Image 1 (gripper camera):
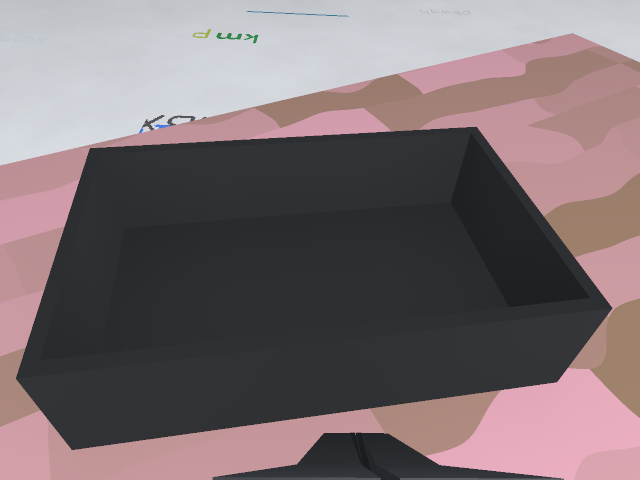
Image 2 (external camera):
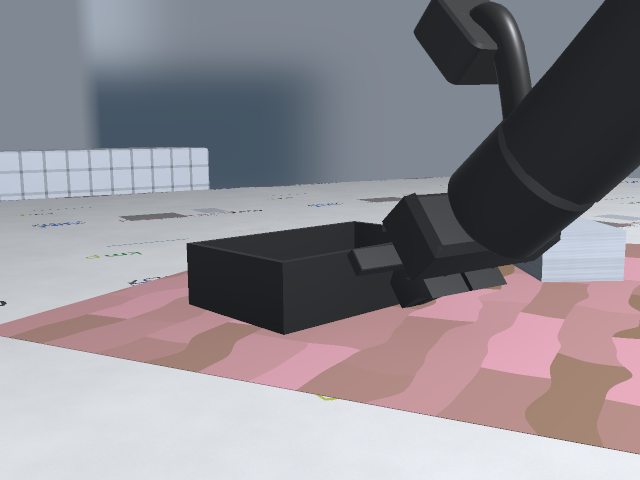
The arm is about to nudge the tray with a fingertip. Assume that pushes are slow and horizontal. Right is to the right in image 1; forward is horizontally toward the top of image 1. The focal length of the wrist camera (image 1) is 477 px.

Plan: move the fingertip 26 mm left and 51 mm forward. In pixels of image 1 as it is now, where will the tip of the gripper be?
(265, 299)

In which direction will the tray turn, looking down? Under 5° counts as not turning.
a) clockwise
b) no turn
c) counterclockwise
a
